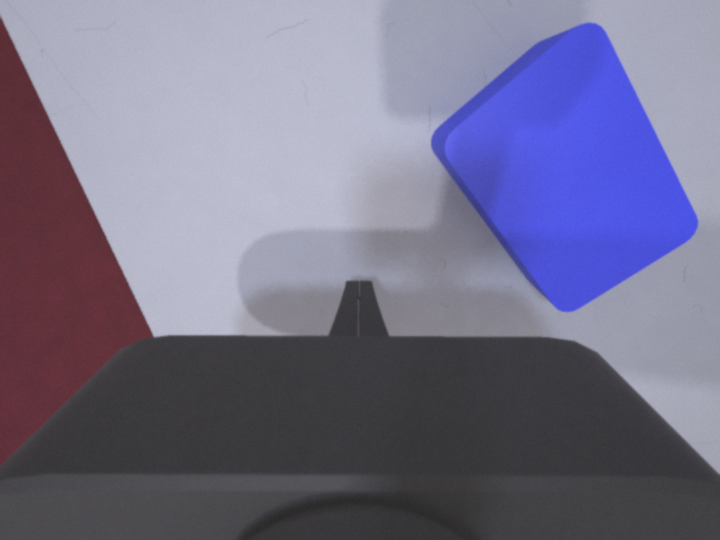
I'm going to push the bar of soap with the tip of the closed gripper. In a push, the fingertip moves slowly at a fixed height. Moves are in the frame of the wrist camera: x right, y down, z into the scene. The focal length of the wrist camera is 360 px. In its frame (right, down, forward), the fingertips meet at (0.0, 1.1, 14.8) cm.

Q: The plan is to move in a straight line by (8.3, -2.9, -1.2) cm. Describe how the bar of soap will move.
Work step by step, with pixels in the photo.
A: The push goes from (359, 296) to (579, 223).
In the photo, it goes mostly right.
The center of mass is at (557, 183).
The push's line passes below the center of mass.
Pushing right, below the center of mass, turns it counterclockwise.
Answer: It slides, and turns counterclockwise by about 35° (seen from above).
